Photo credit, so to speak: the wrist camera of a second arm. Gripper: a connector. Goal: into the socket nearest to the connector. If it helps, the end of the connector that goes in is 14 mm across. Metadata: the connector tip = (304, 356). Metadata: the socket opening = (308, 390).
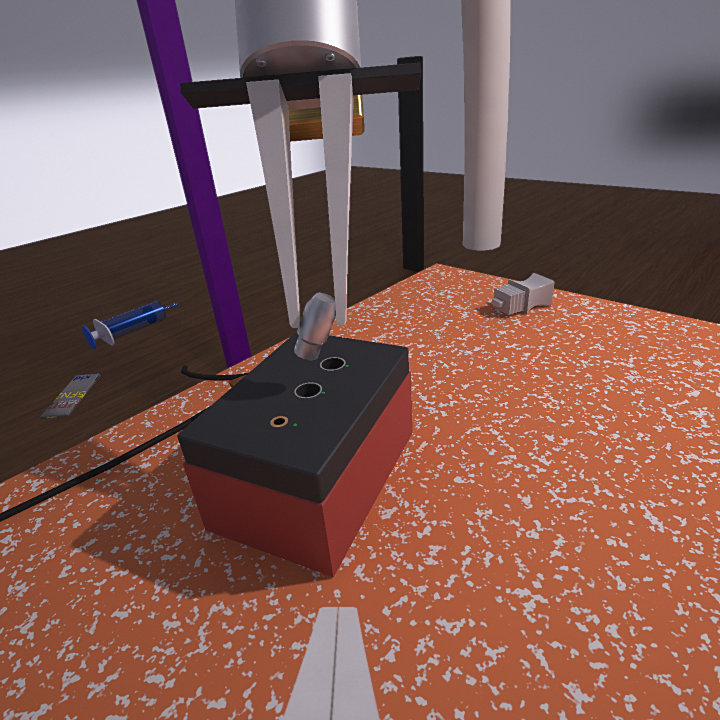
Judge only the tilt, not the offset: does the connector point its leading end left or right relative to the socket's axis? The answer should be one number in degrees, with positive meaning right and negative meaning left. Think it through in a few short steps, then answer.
Leading end at (304, 356)
30 mm back along its center line: (321, 310)
If it were straight, that would be at (297, 307)
The difference has a component of 22.8 px right
At about 1.87 px/mm, that's 22.8 / 1.87 = 12.2 mm
Its tail end leans asin(12.2 / 30) = 24° that way, so its leading end points left
Answer: -24

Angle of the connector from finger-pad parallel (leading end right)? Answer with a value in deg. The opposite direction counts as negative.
-24

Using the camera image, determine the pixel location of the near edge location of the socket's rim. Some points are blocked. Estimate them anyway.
(309, 397)

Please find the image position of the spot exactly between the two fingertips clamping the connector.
(318, 326)

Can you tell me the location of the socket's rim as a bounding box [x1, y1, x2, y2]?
[296, 383, 320, 397]

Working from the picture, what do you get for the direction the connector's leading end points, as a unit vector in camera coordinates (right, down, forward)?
[-0.34, 0.82, 0.46]

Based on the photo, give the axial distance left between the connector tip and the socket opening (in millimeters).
20.8 mm

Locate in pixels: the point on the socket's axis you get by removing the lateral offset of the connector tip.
(303, 359)
